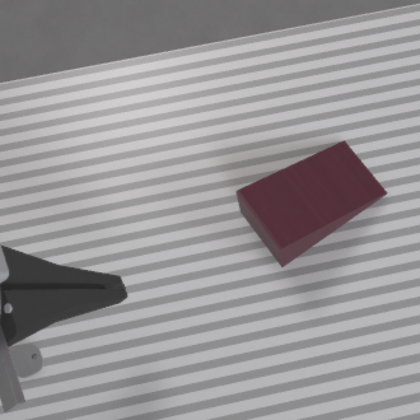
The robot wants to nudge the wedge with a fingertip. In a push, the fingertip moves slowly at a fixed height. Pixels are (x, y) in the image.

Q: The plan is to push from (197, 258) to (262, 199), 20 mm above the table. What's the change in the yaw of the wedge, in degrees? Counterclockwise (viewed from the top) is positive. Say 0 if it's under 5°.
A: -15
